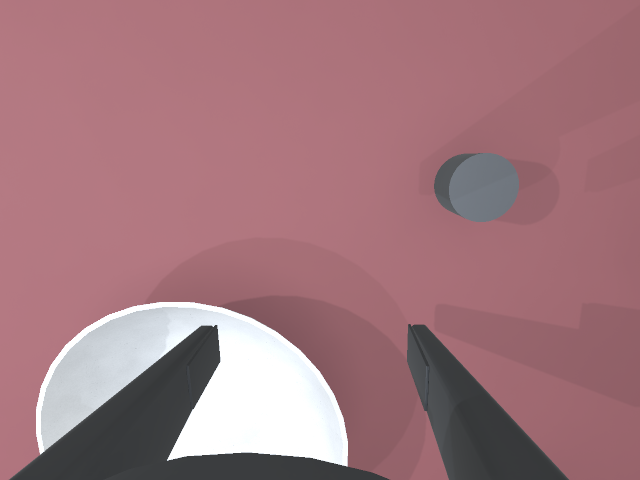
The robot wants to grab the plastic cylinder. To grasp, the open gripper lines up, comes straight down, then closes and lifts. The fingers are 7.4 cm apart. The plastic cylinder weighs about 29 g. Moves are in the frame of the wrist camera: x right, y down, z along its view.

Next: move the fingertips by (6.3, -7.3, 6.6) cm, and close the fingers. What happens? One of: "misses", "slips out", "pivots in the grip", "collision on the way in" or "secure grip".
collision on the way in

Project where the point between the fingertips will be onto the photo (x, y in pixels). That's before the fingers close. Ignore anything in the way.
(425, 182)

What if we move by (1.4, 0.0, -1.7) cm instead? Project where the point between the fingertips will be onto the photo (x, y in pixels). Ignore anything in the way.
(352, 357)

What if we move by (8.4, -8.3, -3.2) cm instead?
(586, 101)

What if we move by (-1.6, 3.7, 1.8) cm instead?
(276, 415)

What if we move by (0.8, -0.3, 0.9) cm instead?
(332, 330)
